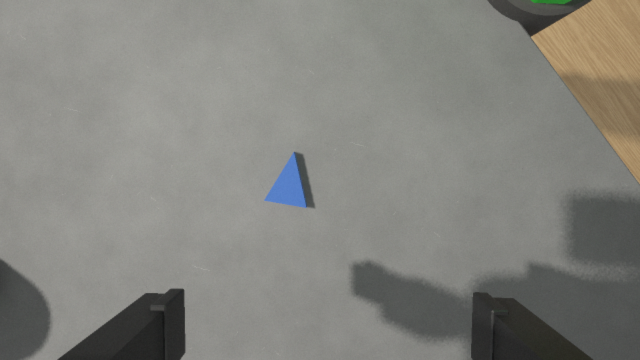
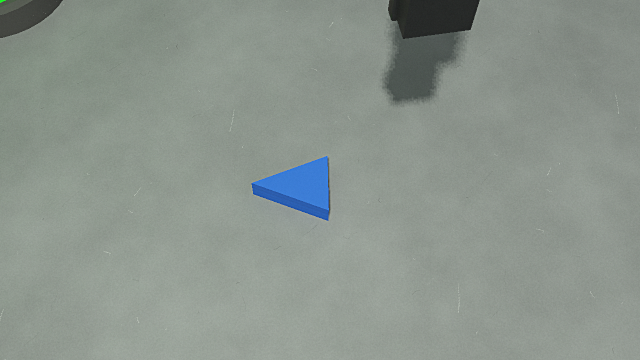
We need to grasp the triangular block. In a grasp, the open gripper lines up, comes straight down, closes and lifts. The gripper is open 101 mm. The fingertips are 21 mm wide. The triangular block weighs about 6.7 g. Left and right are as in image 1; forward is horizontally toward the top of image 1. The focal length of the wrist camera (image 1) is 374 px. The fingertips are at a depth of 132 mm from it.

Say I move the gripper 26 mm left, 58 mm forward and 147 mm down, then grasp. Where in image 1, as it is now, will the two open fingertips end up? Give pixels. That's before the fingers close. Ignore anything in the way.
(224, 156) and (361, 157)

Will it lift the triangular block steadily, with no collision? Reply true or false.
true

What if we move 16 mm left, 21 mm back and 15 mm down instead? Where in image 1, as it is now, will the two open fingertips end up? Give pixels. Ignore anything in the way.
(160, 355) and (413, 359)

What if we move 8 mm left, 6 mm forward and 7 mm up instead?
(153, 311) and (456, 316)
